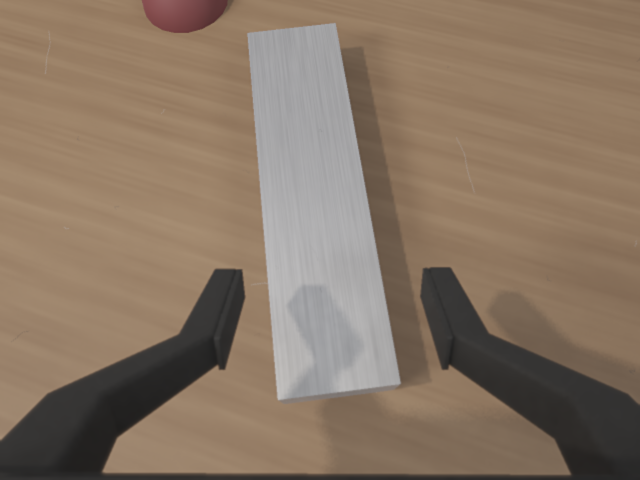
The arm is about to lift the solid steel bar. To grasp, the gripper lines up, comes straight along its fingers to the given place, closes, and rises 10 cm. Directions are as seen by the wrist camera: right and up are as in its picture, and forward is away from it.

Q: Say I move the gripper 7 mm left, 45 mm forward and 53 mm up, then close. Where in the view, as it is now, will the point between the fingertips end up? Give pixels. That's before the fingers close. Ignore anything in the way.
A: (309, 122)

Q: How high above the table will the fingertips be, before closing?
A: 28 mm

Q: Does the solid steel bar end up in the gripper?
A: No.
